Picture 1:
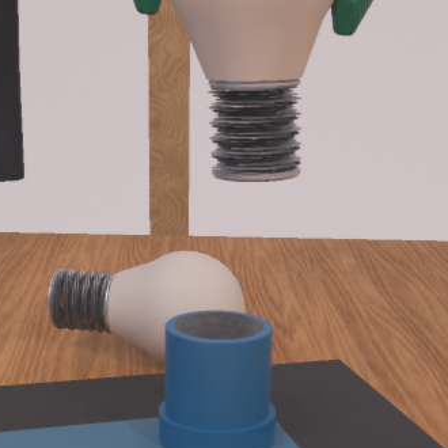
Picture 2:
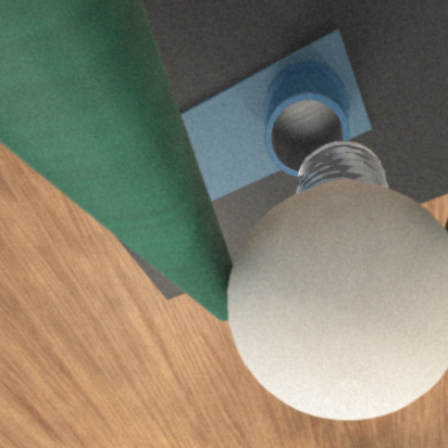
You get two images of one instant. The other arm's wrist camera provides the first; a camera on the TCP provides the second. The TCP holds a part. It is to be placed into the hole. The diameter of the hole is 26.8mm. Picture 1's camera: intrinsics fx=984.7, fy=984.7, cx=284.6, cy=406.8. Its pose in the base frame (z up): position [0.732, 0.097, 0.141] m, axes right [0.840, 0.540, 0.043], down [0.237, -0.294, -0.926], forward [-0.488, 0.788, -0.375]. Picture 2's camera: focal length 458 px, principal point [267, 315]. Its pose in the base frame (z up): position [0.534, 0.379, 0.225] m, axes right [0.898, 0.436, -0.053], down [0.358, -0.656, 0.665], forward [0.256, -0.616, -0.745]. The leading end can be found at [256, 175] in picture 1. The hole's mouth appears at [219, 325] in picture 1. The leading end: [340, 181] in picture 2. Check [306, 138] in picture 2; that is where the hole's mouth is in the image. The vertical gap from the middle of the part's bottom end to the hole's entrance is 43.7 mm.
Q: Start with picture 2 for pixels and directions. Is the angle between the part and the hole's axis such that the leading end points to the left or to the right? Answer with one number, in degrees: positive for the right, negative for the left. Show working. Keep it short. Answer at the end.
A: Leading end at [340, 181]
50 mm back along its center line: [342, 285]
If it were straight, that would be at [356, 285]
The difference has a component of 13.5 px to the left
At about 4.72 px/mm, that's 13.5 / 4.72 = 2.9 mm
Its back end leans asin(2.9 / 50) = 3° that way, so its leading end points to the right
Answer: 3
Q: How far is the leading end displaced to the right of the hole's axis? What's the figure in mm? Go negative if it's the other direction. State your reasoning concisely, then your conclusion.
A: Leading end at [340, 181], hole at [306, 138]
Gap along the axis ≈ 43.7 mm
Pushed straight in, it lands at [332, 128]
Its miss has a component of 26.6 px to the right
Scale that way ≈ 2.73 px/mm
Offset = 26.6 / 2.73 = 9.7 mm
Answer: 9.7
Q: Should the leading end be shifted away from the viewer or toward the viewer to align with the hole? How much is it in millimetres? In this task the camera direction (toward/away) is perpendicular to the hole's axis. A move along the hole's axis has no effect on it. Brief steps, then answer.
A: Picture 2: leading end at [340, 181], hole at [306, 138]
Picture 1: leading end at [256, 175], hole at [219, 325]
Let g be the gap along the axis, d the offset away from picture 2's camera, and s the offset to the right in picture 2
s ≈ 9.7 mm
In picture 2 it looks 12.7 mm out along the axis: 0.35 g + 0.93 d - 0.07 s = 12.7
In picture 1 it looks 42.3 mm out along the axis: 0.95 g - 0.3 d = 42.3
Solving: g = 43.9 mm, d = -2.1 mm
Answer: 2.1 mm away
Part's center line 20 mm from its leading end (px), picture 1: [254, 101]
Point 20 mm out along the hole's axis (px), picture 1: [220, 258]
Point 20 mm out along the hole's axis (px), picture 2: [307, 159]
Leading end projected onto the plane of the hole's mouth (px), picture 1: [251, 324]
